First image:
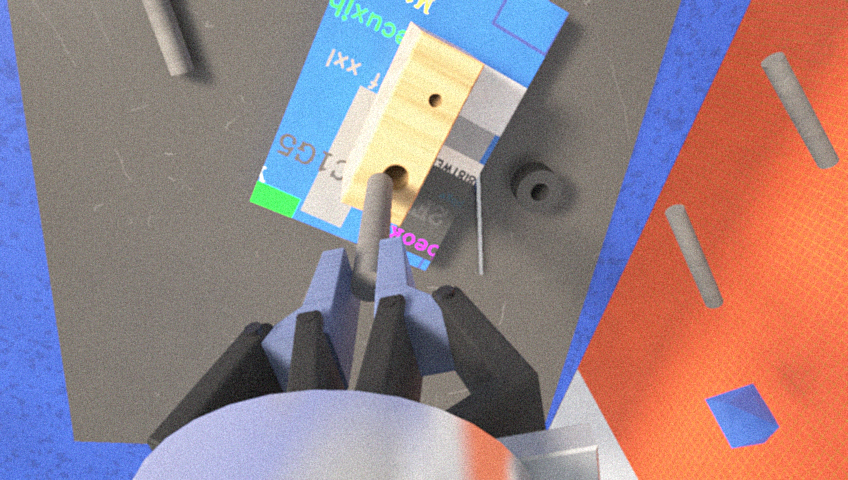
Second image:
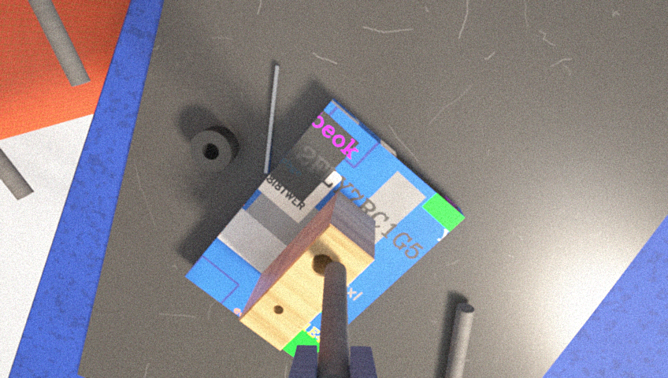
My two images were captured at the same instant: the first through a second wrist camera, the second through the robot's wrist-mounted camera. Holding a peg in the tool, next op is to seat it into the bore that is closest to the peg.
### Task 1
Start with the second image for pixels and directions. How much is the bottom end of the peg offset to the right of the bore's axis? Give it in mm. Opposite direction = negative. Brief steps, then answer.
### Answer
Tip at (335, 271), bore at (322, 265)
Gap along the axis ≈ 4.5 mm
Pushed straight in, it lands at (336, 267)
Its miss has a component of 14.2 px to the right
Scale that way ≈ 1.85 px/mm
Offset = 14.2 / 1.85 = 7.7 mm
=> 7.7

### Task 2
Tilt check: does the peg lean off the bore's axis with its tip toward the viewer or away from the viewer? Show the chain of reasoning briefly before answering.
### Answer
Tip at (335, 271)
50 mm back along its center line: (334, 329)
If it were straight, that would be at (324, 332)
The difference has a component of 5.3 px toward the viewer
At about 1.95 px/mm, that's 5.3 / 1.95 = 2.7 mm
Its rear end leans asin(2.7 / 50) = 3° that way, so its tip points away from the viewer
=> Away

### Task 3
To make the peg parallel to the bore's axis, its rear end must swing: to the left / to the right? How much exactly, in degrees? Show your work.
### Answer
Tip at (335, 271)
50 mm back along its center line: (334, 329)
If it were straight, that would be at (324, 332)
The difference has a component of 9.2 px to the right
At about 2.38 px/mm, that's 9.2 / 2.38 = 3.9 mm
Its rear end leans asin(3.9 / 50) = 4° that way, so its tip points to the left
=> Left, 4°
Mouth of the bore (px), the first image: (396, 178)
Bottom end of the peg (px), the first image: (380, 184)
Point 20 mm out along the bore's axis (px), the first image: (398, 194)
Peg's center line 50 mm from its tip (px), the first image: (374, 237)
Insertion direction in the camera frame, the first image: [-0.10, -0.43, 0.90]
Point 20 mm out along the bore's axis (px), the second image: (317, 285)
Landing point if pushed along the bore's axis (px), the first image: (379, 181)

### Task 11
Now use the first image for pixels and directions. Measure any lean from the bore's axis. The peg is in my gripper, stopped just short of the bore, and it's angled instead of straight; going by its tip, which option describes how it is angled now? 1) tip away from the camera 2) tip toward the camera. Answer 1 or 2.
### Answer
2
